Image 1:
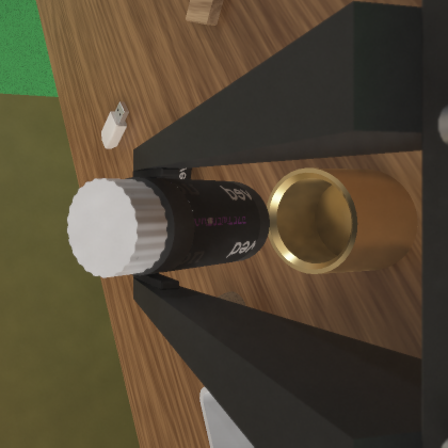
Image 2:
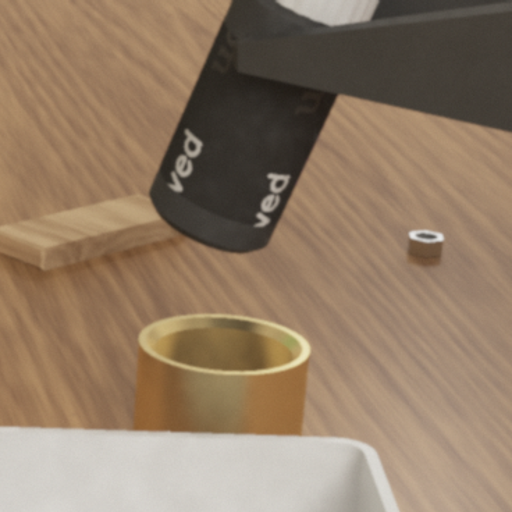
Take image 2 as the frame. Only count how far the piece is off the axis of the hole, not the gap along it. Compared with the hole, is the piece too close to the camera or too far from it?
Too far
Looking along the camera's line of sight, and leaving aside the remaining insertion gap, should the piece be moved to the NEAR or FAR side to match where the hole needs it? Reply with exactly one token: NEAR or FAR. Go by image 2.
NEAR
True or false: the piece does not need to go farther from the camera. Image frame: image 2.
True
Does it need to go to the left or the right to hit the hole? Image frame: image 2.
right
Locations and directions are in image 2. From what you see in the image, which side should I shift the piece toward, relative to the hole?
The right
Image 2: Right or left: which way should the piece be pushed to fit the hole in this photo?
It should be pushed to the right.
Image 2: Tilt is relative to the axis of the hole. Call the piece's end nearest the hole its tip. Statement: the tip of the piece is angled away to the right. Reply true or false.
false
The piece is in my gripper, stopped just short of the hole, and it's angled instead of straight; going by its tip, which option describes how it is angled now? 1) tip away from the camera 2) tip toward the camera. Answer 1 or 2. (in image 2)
1
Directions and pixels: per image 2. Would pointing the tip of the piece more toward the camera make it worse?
No
